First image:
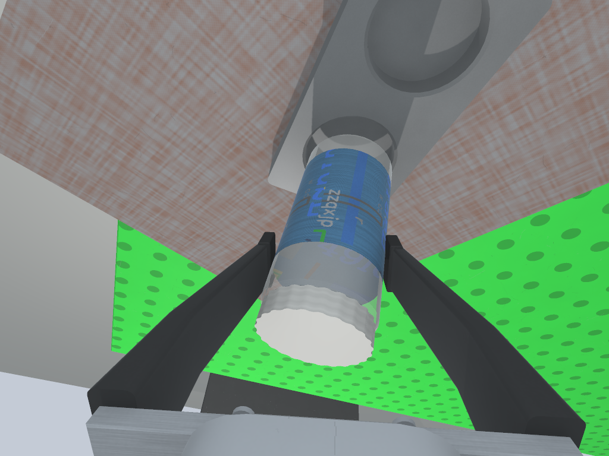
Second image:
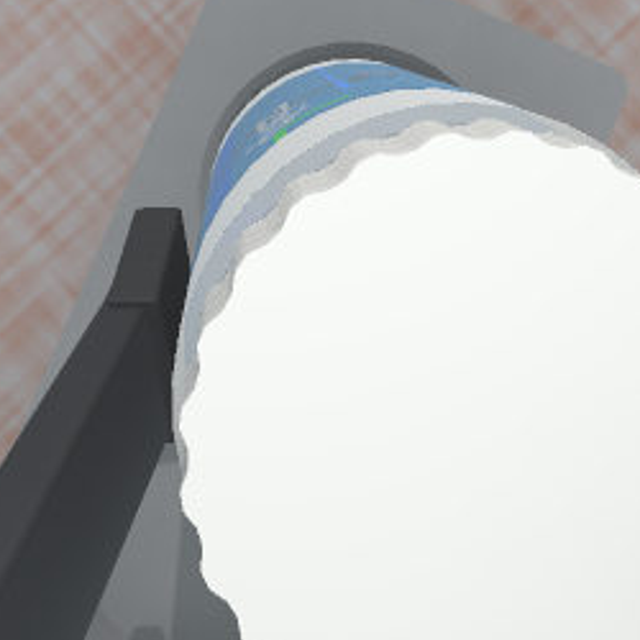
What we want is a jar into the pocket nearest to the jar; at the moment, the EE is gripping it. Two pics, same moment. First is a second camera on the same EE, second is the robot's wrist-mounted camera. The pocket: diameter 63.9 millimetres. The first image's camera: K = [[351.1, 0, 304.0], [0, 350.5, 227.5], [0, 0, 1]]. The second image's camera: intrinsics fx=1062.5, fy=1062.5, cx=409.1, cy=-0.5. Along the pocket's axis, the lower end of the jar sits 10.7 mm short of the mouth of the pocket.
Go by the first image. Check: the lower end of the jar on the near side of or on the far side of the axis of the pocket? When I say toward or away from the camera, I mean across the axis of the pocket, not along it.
far side
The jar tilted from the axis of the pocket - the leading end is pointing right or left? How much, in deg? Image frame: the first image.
8° right
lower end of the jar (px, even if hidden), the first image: (349, 169)
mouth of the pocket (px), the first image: (349, 158)
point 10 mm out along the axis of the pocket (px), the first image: (349, 167)
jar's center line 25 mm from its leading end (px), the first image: (344, 192)
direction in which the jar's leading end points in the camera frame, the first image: [0.22, -0.72, 0.65]
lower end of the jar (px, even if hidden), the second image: (349, 197)
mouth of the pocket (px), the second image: (351, 194)
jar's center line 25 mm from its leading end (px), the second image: (362, 219)
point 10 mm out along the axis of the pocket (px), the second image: (349, 202)
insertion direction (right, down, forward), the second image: [-0.01, 0.01, 1.00]
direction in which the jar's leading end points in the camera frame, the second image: [-0.16, 0.02, 0.99]
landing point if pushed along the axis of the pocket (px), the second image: (351, 188)
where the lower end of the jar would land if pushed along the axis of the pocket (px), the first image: (349, 160)
